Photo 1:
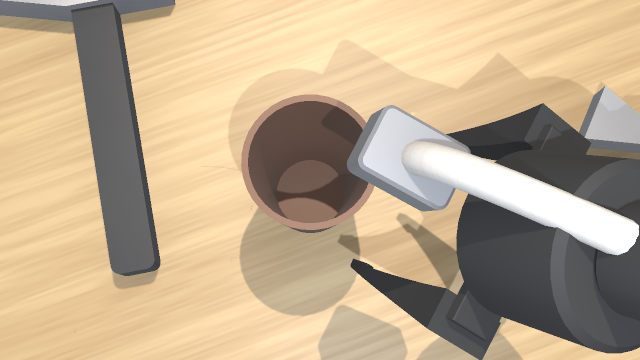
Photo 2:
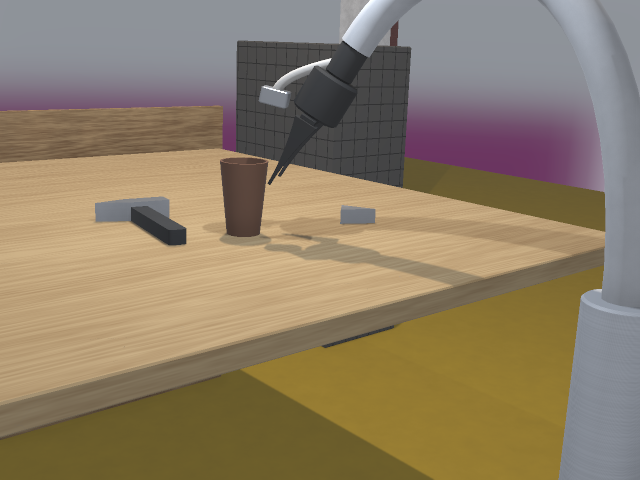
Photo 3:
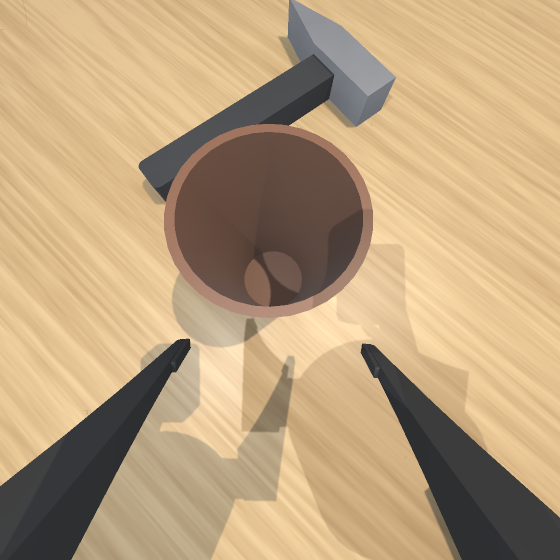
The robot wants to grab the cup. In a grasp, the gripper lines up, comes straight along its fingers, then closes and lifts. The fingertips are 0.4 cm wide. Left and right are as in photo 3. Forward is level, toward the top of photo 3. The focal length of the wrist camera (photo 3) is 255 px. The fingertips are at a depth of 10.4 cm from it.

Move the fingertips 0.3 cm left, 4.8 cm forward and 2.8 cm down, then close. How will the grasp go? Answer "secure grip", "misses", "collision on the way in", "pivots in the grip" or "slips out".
secure grip

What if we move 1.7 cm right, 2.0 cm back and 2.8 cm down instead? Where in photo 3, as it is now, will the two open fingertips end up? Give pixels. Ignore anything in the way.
(241, 382) and (379, 385)

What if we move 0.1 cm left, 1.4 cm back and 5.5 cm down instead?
(217, 363) and (331, 366)
